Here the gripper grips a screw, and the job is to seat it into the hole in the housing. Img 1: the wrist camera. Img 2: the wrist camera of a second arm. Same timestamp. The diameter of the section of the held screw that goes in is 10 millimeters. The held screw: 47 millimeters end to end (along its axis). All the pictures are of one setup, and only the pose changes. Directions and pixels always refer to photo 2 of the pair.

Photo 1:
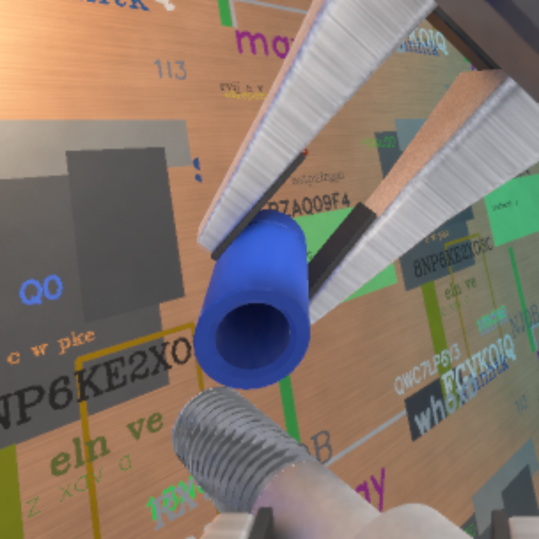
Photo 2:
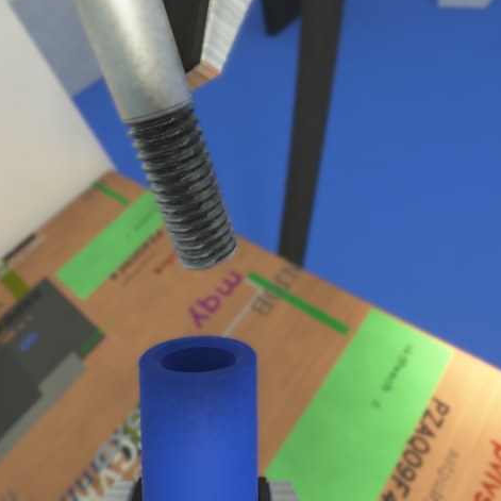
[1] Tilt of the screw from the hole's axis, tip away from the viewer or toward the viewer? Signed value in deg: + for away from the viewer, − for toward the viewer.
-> +24

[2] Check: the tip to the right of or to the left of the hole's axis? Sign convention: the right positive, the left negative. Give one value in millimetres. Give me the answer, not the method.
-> +1.9

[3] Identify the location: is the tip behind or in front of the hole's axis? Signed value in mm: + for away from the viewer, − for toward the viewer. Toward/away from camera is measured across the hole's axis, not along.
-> +5.3

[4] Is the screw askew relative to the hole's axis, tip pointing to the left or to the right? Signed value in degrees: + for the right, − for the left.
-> +17
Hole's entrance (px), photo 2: (198, 353)
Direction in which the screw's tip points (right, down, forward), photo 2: [0.26, 0.84, 0.47]

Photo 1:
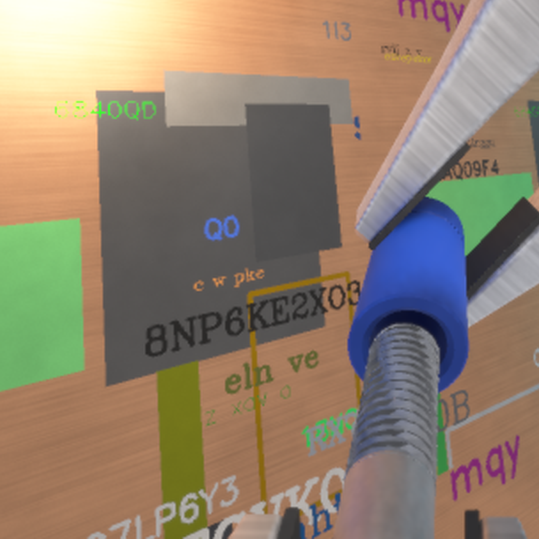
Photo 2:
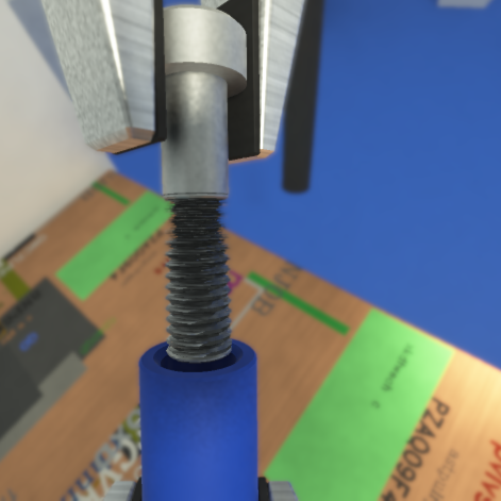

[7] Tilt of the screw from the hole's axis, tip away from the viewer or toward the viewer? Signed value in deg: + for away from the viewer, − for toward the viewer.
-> 0

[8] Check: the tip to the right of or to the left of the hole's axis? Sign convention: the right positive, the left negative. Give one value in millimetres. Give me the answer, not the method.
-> +0.2

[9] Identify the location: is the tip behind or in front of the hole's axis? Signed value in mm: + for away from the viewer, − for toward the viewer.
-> +0.5

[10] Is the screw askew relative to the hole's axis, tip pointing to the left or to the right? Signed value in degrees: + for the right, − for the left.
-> 0
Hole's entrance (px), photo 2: (198, 353)
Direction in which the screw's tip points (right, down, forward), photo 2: [0.02, 1.00, 0.06]

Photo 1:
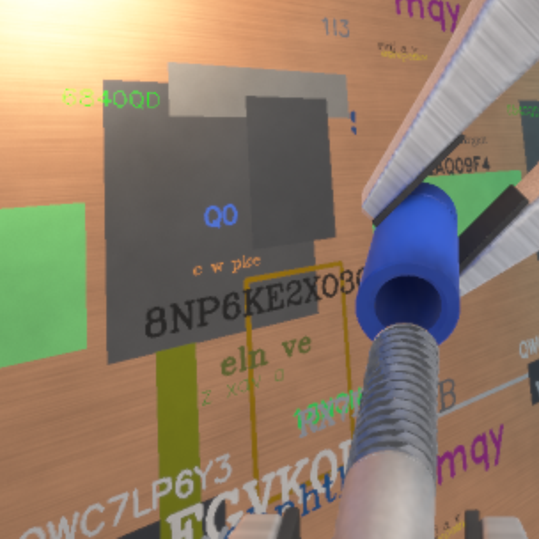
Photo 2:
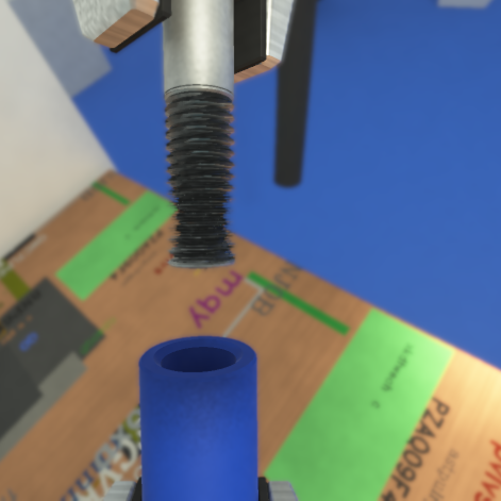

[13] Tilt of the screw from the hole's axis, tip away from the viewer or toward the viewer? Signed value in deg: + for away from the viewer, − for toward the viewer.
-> 0

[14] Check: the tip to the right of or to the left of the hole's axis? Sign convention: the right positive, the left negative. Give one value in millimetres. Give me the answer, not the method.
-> +0.7

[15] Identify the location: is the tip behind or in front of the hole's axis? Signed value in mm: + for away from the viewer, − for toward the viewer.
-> -1.6

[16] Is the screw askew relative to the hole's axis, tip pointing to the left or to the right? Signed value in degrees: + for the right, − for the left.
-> 0
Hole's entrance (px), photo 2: (198, 353)
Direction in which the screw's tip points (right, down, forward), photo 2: [0.01, 1.00, 0.06]

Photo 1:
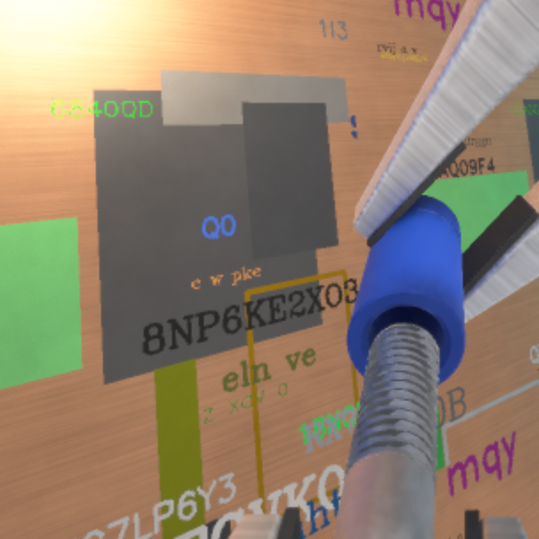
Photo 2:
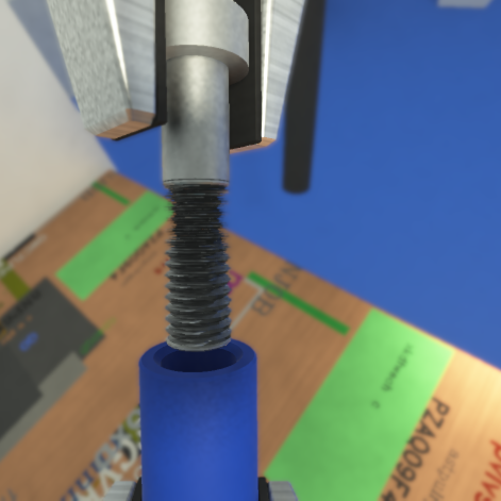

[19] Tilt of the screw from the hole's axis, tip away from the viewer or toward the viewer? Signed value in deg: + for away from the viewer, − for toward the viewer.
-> 0

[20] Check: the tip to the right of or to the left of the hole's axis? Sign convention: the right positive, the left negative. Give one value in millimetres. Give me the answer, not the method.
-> +0.1

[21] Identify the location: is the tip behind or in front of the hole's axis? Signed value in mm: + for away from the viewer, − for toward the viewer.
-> -0.1

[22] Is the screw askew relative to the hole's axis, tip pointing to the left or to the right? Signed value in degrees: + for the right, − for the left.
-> 0
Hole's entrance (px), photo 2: (198, 353)
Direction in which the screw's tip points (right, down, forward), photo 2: [0.01, 1.00, 0.06]

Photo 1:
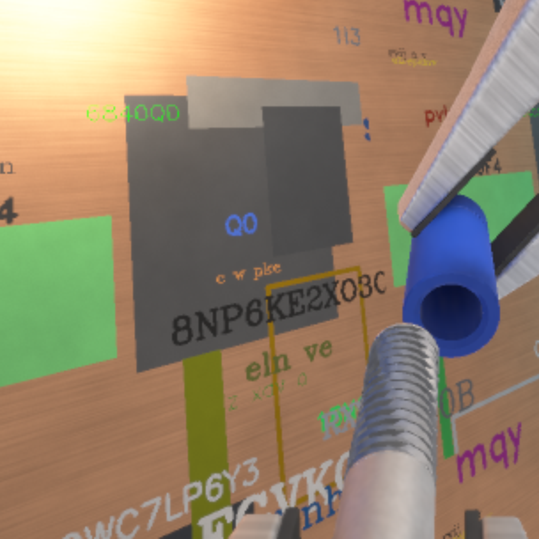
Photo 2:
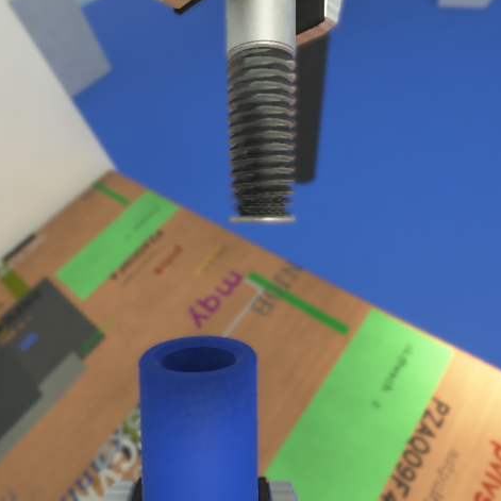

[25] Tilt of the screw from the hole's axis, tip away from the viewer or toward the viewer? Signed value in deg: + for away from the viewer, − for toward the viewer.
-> 0

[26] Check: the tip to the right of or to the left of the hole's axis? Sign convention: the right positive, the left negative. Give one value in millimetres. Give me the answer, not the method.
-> +9.5

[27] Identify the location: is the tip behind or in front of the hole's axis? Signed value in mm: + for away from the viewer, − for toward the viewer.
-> -0.3

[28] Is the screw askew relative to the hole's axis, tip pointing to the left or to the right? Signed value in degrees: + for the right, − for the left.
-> 0
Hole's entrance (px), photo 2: (198, 353)
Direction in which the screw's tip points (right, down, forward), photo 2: [0.01, 1.00, 0.06]

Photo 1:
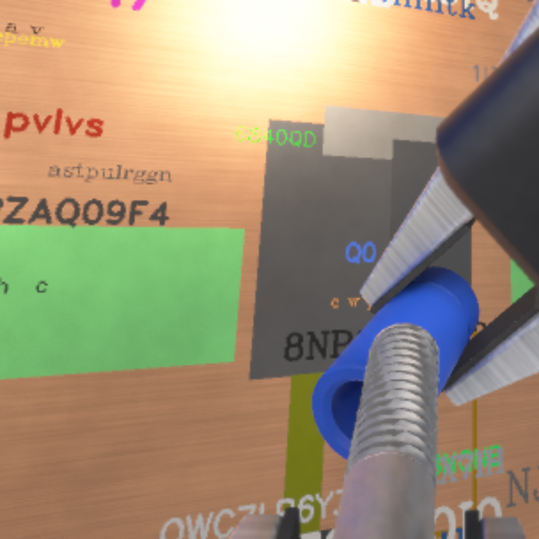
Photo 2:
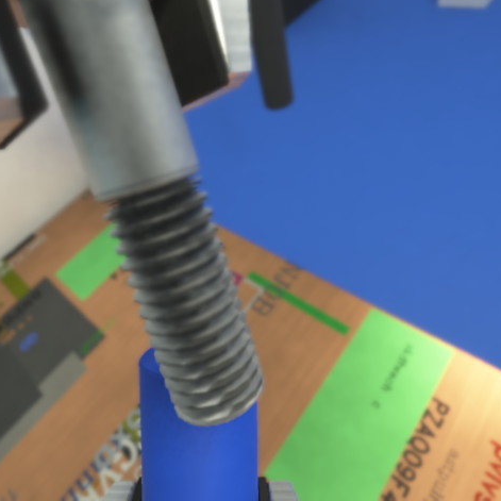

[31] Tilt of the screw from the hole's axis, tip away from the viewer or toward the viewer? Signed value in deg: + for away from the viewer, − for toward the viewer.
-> +10

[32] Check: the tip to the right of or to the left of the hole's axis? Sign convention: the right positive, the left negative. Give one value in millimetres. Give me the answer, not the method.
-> +2.7

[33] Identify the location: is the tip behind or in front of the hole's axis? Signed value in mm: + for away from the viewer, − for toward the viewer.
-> -15.8

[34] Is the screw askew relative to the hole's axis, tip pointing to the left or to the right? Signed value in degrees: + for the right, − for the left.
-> +16
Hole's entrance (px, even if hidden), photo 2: (198, 353)
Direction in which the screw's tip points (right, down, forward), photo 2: [0.28, 0.93, 0.24]
